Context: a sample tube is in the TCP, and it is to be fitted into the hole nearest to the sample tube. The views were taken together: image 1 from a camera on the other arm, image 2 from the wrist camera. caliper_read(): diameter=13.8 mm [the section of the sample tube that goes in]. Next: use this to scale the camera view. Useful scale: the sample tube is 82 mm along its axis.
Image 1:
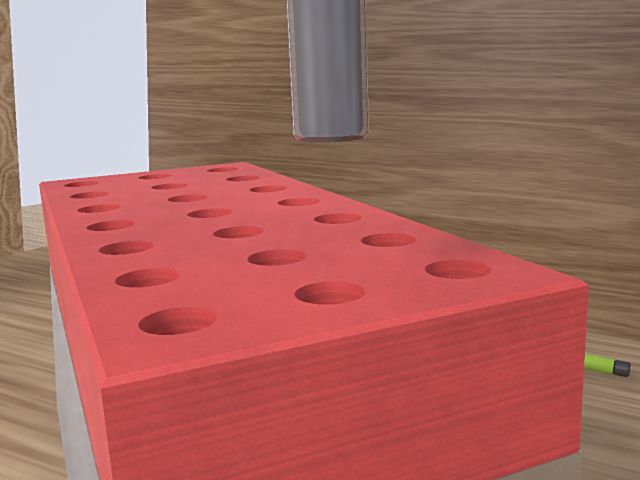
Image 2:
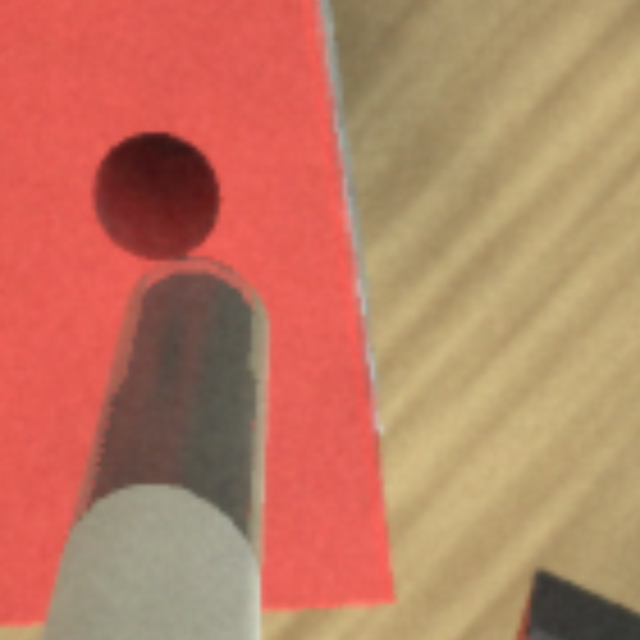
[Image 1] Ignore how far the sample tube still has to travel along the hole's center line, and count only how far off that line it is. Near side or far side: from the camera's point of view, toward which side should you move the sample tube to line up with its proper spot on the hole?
Far side

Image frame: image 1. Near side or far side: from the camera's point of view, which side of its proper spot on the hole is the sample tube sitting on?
Near side

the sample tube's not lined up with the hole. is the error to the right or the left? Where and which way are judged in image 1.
to the right
